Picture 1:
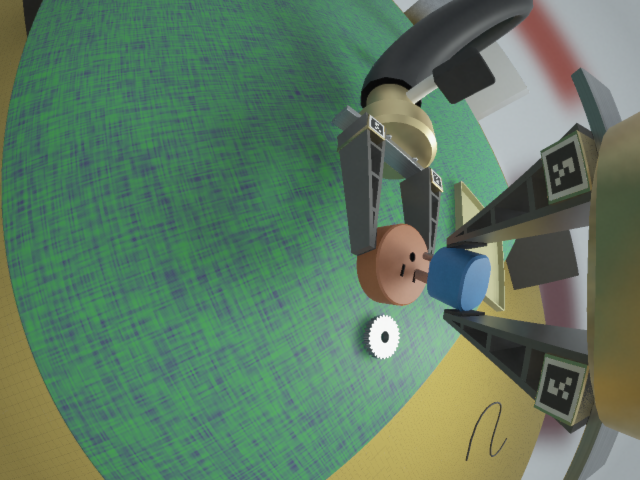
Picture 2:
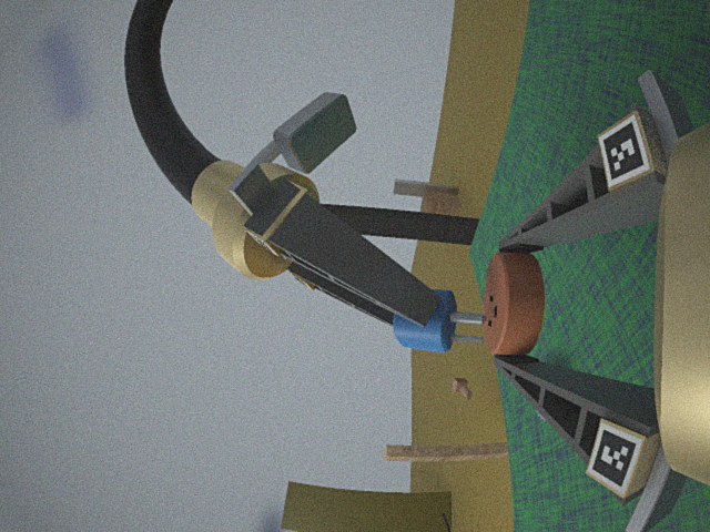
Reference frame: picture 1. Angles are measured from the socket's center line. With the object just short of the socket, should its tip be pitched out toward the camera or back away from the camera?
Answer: Out toward the camera
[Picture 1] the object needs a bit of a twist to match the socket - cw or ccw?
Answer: cw
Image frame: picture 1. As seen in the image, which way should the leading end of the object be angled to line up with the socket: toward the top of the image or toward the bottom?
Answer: bottom
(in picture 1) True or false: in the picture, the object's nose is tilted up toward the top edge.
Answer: True
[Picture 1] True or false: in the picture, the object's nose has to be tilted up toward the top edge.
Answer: False
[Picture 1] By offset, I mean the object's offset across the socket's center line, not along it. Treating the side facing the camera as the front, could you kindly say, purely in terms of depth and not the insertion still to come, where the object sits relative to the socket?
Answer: Behind it
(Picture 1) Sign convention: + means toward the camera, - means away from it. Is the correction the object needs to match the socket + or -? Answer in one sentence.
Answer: The correction is +.
